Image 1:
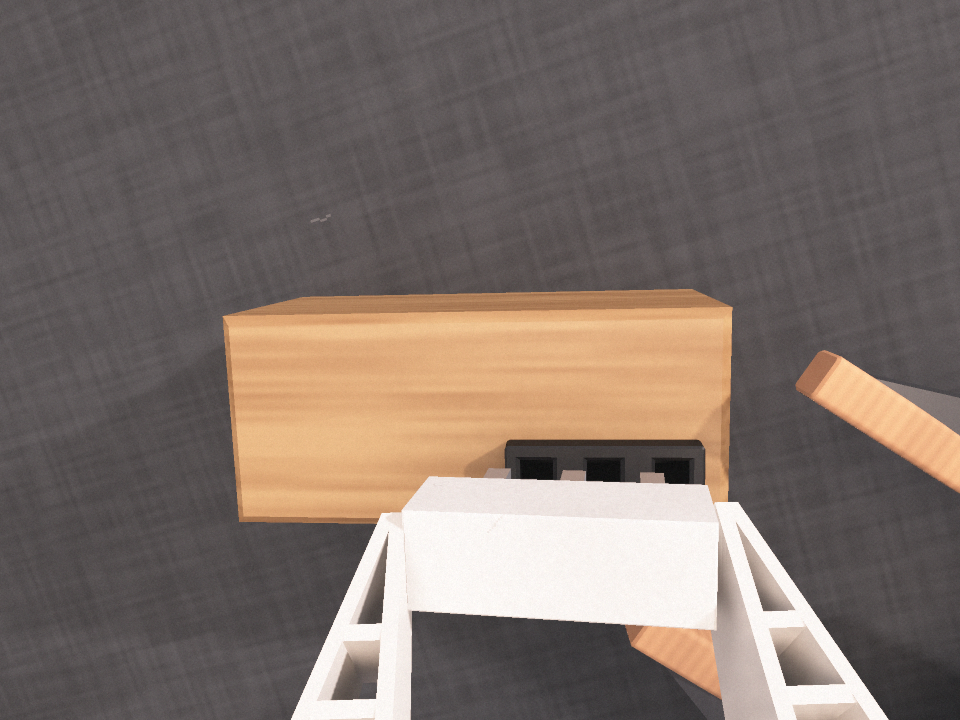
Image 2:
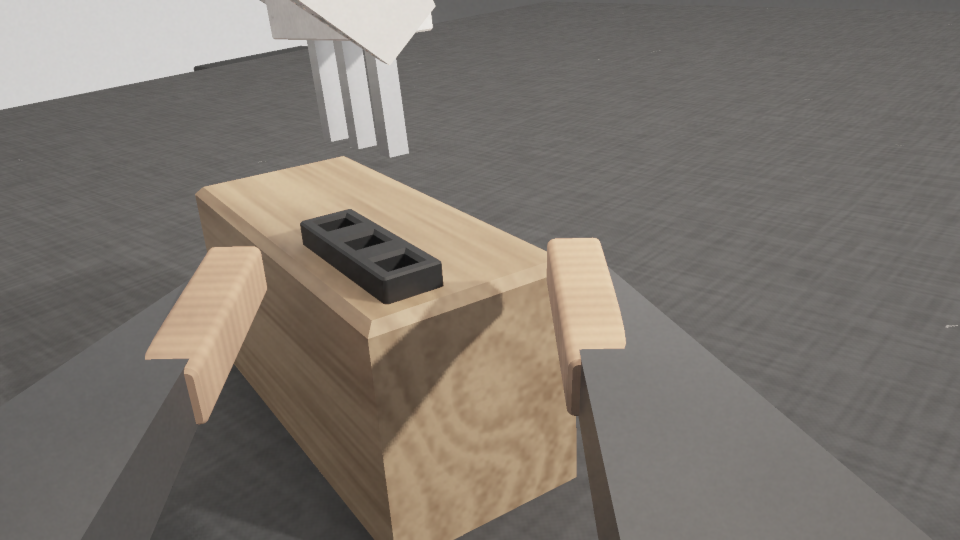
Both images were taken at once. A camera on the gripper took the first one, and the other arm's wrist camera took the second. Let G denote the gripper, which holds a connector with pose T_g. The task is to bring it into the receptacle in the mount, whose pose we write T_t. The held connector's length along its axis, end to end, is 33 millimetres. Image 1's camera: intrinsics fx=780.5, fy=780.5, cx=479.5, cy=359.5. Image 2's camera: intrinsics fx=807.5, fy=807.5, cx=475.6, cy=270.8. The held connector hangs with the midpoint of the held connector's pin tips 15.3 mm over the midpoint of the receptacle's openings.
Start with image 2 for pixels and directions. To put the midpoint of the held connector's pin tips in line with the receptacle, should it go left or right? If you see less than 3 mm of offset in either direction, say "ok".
ok

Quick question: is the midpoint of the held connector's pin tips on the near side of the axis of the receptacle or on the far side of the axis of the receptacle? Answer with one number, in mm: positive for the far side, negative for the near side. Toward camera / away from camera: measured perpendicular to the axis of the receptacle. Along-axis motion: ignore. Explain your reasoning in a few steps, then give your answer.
Image 2: leading end at (363, 145), receptacle at (365, 239)
Image 1: leading end at (574, 481), receptacle at (603, 477)
Let g be the gap along the axis, d the offset away from image 2's camera, and s the offset to the right in image 2
s ≈ 1.7 mm
In image 2 it looks 16.7 mm out along the axis: 0.93 g + 0.36 d = 16.7
In image 1 it looks -4.7 mm across the axis (right is positive): -0.85 d + 0.53 s = -4.7
Solving: g = 15.4 mm, d = 6.6 mm
=> 6.6

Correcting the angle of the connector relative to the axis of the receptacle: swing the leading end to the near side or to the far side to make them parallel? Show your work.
Leading end at (363, 145)
10 mm back along its center line: (354, 89)
If it were straight, that would be at (356, 90)
The difference has a component of 0.8 px to the far side
At about 1.1 px/mm, that's 0.8 / 1.1 = 0.7 mm
Its rear end leans asin(0.7 / 10) = 4° that way, so its leading end points to the near side
=> Far side

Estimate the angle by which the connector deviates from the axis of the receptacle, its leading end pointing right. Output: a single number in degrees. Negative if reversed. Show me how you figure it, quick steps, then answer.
Leading end at (363, 145)
10 mm back along its center line: (354, 89)
If it were straight, that would be at (356, 90)
The difference has a component of 2.1 px left
At about 5.77 px/mm, that's 2.1 / 5.77 = 0.4 mm
Its rear end leans asin(0.4 / 10) = 2° that way, so its leading end points right
=> 2
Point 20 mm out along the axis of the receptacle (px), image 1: (609, 517)
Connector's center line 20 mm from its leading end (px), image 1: (563, 528)
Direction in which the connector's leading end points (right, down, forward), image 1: [0.19, -0.16, 0.97]
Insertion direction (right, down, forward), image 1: [0.11, -0.16, 0.98]
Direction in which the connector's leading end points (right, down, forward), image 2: [0.11, 0.93, 0.35]
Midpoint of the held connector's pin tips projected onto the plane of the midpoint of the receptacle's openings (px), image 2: (372, 225)
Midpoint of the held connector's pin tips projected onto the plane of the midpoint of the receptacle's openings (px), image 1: (573, 454)
